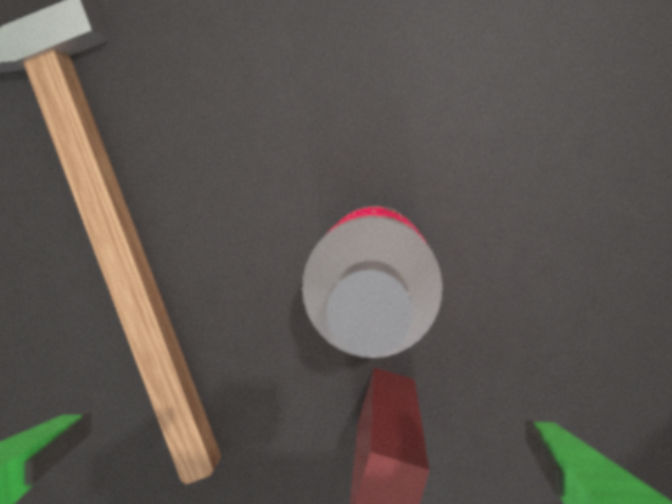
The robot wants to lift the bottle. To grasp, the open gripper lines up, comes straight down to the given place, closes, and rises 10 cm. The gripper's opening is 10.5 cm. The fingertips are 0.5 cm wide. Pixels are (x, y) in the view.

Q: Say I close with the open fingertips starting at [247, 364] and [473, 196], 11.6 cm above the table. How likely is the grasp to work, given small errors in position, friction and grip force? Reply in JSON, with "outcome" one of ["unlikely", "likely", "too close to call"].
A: {"outcome": "too close to call"}
